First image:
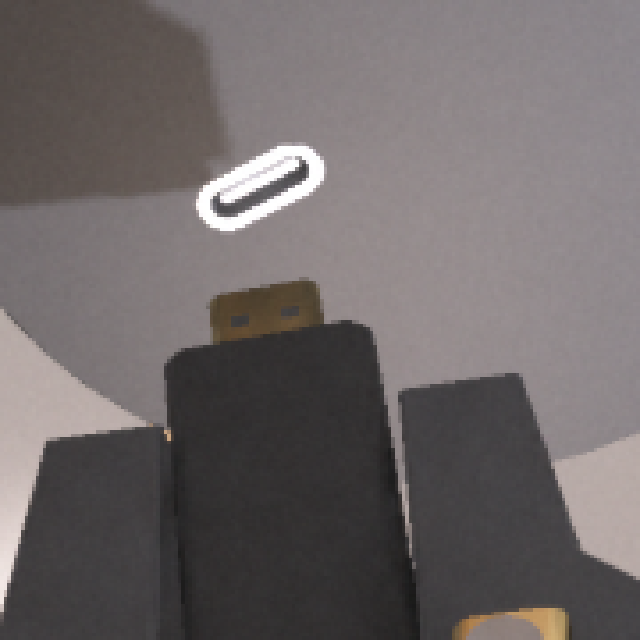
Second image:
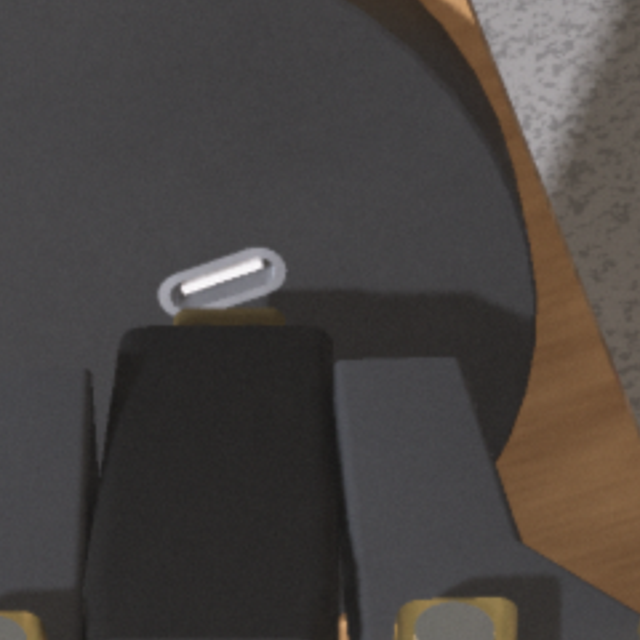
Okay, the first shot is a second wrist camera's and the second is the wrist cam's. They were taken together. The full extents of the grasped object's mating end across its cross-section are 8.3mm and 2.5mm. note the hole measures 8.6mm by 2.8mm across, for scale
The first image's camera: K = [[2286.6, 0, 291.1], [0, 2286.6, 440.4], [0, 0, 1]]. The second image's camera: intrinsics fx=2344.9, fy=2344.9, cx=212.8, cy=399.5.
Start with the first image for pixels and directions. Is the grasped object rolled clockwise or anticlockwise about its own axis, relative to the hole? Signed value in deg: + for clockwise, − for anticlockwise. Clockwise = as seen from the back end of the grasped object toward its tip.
21
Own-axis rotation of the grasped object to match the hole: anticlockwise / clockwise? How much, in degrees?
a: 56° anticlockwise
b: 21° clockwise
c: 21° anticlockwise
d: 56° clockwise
c
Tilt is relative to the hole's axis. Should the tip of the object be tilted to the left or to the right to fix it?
The tip should be tilted to the right.
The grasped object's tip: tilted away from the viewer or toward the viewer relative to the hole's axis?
toward
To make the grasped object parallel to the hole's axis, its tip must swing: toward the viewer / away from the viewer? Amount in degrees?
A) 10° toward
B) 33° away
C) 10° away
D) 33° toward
C
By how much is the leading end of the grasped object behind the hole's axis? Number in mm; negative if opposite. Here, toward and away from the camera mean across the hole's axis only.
3.5
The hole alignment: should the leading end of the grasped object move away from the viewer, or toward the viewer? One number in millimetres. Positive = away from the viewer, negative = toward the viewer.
-3.5
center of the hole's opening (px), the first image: (260,187)
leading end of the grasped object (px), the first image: (263,296)
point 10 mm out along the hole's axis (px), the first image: (261,262)
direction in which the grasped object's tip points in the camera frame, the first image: [-0.09, -0.75, 0.65]
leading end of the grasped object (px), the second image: (229,321)
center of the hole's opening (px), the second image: (222,283)
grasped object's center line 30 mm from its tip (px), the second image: (216,542)
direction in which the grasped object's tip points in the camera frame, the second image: [0.03, -0.49, 0.87]
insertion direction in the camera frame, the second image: [-0.02, -0.64, 0.77]
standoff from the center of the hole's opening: 9.3 mm
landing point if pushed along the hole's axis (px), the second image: (226,247)
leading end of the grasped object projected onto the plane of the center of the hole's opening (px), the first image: (262,225)
